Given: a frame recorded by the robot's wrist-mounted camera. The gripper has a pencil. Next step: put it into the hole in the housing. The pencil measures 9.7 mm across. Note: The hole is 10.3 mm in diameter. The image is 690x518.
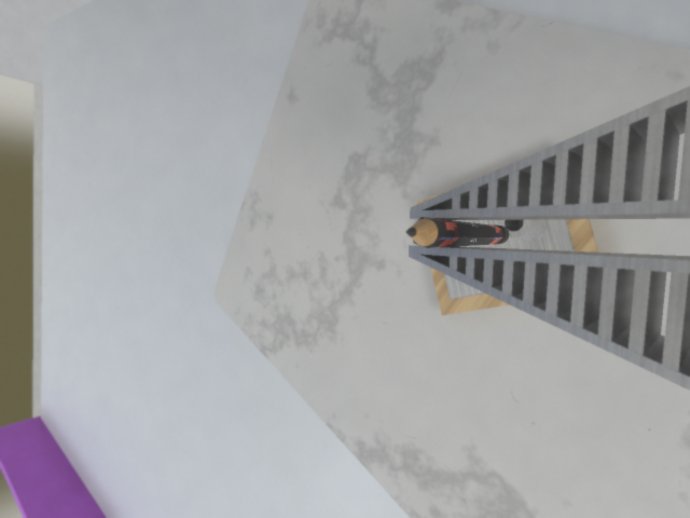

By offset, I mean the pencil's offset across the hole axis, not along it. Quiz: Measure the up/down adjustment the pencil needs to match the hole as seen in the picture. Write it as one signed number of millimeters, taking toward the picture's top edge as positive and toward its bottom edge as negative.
+7.7 mm
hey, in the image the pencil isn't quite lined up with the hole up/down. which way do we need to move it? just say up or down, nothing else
up
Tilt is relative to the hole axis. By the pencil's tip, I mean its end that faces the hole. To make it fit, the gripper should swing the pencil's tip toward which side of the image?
Right
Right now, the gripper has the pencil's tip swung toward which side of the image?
Left
